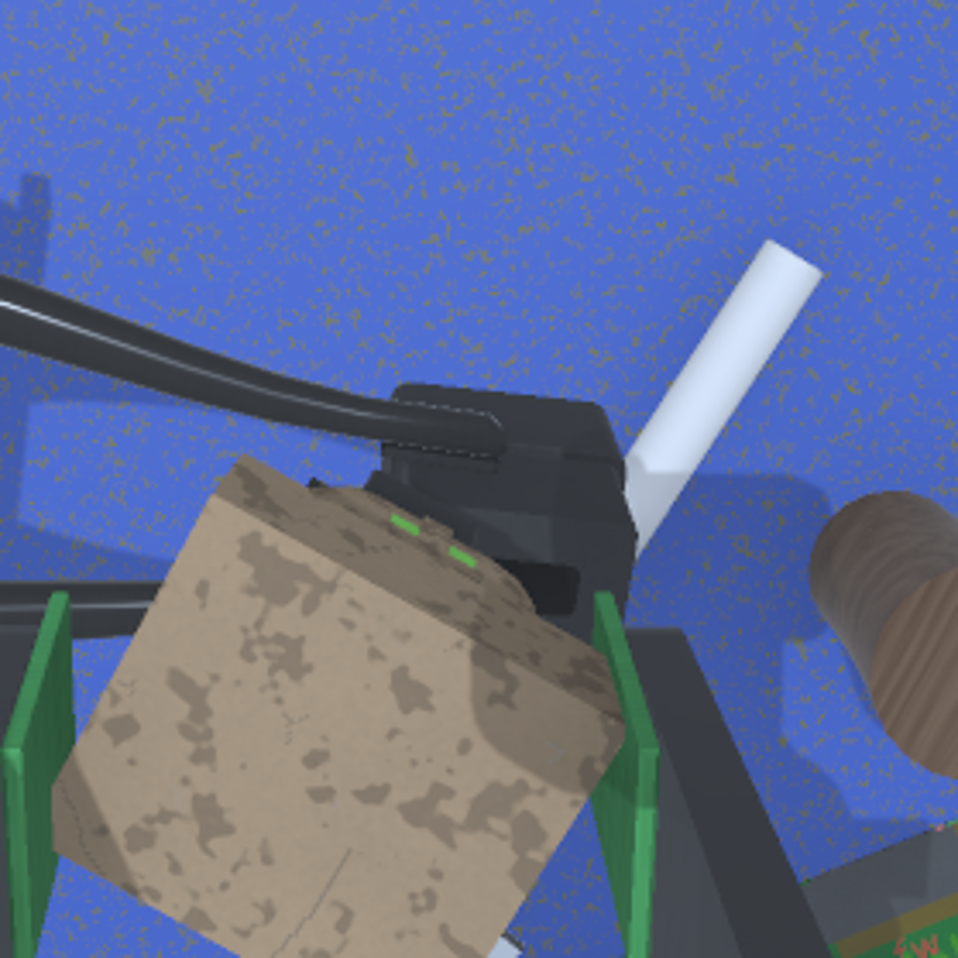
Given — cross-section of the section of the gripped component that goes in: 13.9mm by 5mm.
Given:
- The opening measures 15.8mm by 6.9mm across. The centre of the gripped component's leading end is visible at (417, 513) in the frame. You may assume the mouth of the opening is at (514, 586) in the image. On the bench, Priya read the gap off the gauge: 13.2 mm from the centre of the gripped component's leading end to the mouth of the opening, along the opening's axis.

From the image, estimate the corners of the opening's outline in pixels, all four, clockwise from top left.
(455, 553), (582, 567), (573, 618), (448, 604)
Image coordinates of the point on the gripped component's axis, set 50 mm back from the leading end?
(360, 672)
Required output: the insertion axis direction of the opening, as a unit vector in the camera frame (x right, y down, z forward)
[0.00, -0.30, 0.95]
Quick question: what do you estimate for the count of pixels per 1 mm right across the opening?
8.1
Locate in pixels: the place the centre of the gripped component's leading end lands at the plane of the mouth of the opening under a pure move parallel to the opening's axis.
(413, 471)
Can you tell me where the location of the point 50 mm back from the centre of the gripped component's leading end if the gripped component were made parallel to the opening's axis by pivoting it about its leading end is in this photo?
(437, 722)
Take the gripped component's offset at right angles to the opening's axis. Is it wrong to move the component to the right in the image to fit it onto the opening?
No
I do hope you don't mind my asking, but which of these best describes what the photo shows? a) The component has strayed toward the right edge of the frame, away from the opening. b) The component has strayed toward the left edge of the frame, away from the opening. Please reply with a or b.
b
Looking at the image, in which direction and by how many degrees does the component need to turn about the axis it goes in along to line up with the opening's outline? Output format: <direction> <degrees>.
counterclockwise 21.2
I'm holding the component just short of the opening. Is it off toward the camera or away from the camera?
It's off toward the camera.
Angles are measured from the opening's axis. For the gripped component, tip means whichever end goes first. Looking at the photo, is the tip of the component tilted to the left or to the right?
To the right.
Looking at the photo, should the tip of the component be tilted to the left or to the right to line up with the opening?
To the left.
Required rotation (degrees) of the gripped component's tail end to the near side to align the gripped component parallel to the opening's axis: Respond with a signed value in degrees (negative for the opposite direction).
-6.7
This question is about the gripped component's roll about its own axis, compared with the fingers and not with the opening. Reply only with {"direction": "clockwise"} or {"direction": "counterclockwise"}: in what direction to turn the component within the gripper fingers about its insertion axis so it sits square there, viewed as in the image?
{"direction": "counterclockwise"}
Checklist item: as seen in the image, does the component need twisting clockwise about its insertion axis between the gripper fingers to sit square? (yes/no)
No
